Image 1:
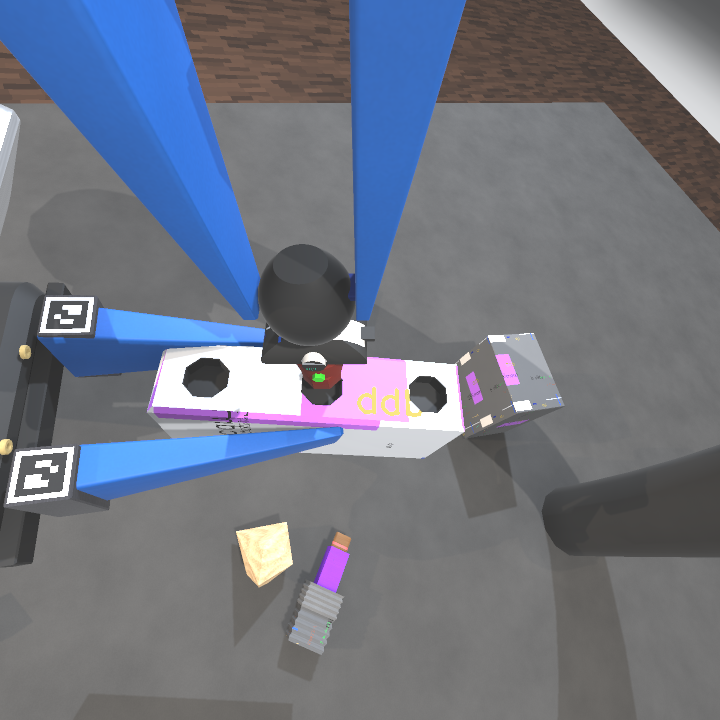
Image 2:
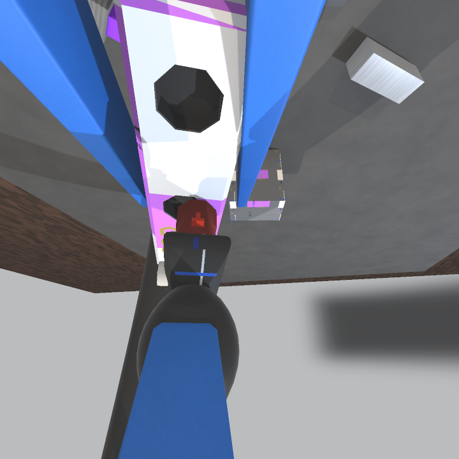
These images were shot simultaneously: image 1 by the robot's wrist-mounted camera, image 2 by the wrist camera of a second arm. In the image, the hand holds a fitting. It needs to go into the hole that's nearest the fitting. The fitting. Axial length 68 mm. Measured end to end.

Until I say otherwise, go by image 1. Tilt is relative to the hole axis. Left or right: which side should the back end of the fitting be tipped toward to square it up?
Right

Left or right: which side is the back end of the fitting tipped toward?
Left

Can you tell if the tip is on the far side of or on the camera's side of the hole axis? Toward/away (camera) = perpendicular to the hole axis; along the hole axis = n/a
far side

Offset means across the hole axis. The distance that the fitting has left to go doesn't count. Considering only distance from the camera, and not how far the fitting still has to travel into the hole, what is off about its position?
It is too far from the camera

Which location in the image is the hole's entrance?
(322, 385)

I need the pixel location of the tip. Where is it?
(323, 372)

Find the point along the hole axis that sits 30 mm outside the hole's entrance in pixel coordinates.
(329, 353)

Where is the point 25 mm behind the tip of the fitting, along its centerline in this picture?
(317, 343)

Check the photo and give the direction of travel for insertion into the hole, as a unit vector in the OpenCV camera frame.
[-0.18, 0.44, 0.88]

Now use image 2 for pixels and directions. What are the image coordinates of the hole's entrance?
(184, 209)

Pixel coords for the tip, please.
(197, 213)

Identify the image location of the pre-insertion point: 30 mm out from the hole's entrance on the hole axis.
(177, 277)

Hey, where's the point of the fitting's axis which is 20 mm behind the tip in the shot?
(195, 251)

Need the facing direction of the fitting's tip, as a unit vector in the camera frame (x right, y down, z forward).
[-0.05, -0.74, 0.67]

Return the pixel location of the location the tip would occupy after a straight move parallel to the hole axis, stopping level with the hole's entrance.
(197, 210)

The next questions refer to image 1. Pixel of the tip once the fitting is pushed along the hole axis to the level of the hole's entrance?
(322, 374)

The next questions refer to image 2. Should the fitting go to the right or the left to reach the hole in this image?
The left

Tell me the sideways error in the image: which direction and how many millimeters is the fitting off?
Right, 5.3 mm
